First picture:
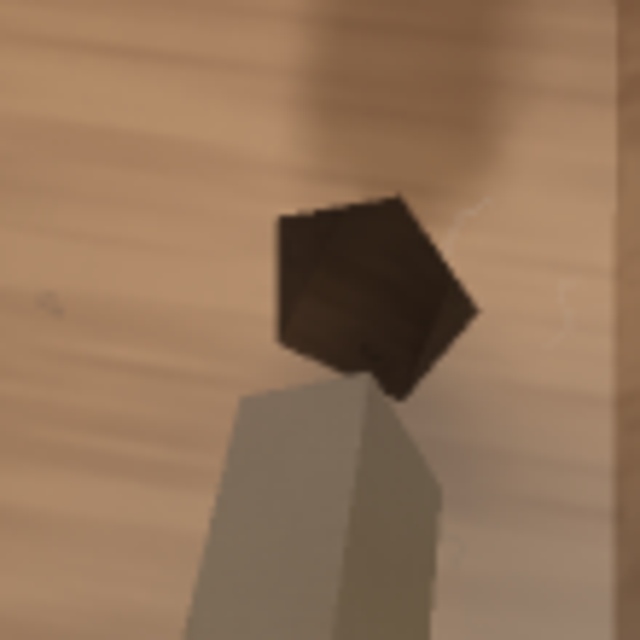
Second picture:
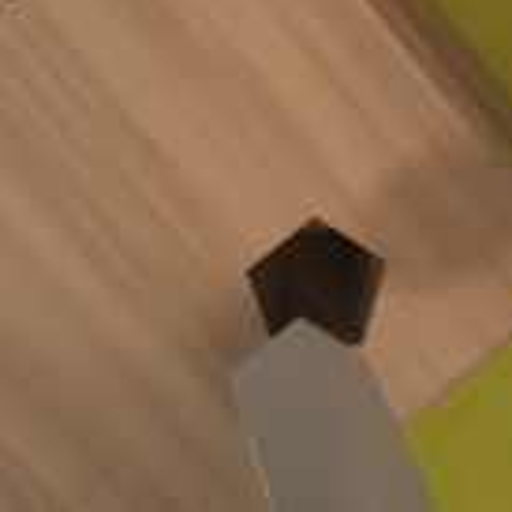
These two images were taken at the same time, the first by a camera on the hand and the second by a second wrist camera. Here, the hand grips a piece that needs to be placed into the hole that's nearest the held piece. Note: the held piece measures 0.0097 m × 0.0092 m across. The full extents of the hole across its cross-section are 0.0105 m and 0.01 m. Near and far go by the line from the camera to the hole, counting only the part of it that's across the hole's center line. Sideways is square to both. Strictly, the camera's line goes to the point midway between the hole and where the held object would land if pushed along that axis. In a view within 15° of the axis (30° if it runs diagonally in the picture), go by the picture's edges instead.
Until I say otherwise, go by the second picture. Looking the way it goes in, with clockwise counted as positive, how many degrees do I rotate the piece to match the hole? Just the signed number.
-3

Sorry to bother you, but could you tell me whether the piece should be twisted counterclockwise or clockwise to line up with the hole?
Counterclockwise

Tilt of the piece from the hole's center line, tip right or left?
left

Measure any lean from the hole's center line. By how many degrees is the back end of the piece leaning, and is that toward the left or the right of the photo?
11°, toward the right.

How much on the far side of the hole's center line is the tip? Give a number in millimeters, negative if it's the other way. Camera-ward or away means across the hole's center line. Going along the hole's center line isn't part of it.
2.1

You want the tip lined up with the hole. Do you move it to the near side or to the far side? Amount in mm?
2.1 mm to the near side

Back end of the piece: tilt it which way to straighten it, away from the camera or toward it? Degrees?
Toward the camera, 5°
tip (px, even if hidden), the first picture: (328, 469)
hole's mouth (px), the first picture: (366, 294)
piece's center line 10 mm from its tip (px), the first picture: (308, 593)
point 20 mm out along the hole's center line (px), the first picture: (247, 554)
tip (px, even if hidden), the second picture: (295, 384)
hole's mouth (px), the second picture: (317, 289)
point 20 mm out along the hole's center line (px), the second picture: (329, 431)
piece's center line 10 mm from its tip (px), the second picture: (329, 471)
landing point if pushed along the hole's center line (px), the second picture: (292, 319)
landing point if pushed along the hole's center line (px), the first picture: (379, 351)

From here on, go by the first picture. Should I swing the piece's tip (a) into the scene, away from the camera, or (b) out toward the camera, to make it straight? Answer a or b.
b

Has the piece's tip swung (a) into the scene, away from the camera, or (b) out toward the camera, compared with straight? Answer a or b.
a
